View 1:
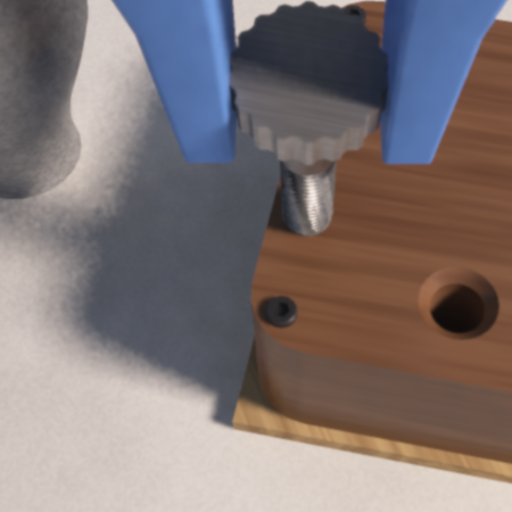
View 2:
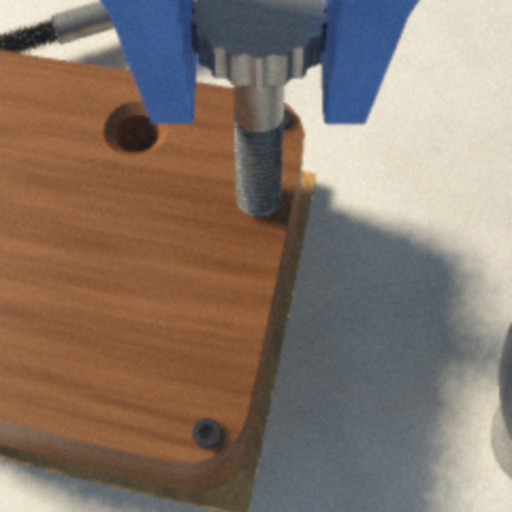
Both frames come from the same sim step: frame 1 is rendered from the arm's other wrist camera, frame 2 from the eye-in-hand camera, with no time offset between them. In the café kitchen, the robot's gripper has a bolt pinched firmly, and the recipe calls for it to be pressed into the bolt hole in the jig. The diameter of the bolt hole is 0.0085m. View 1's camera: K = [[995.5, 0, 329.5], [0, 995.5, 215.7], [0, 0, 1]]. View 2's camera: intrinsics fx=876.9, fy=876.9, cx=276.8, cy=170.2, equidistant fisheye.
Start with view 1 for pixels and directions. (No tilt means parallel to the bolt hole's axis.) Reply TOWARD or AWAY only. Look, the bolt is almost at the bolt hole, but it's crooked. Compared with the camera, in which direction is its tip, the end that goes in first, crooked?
AWAY
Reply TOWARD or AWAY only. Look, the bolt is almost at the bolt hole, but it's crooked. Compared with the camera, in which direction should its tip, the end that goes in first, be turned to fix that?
TOWARD
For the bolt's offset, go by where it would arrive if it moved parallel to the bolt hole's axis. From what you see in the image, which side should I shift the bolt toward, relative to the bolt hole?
The right
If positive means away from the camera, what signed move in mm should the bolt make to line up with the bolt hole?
-12 mm
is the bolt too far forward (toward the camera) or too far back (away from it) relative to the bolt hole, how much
too far back, 12 mm
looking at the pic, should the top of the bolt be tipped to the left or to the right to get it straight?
left
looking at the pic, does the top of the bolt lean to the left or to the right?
right
